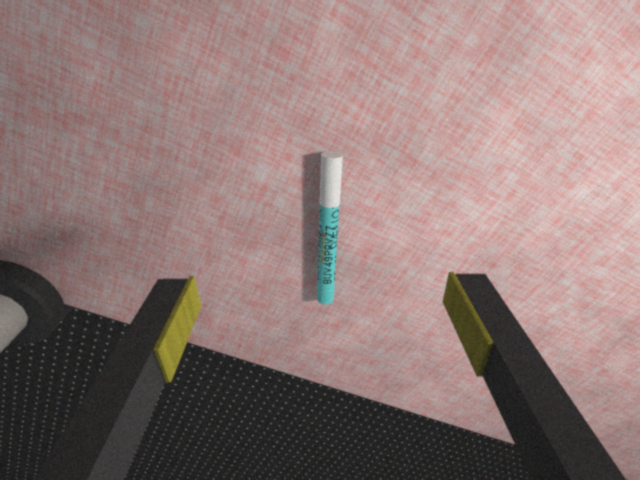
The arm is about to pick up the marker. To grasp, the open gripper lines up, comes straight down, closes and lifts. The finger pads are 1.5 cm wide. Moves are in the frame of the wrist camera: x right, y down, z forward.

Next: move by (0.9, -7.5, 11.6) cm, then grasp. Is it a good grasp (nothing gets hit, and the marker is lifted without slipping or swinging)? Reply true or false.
false
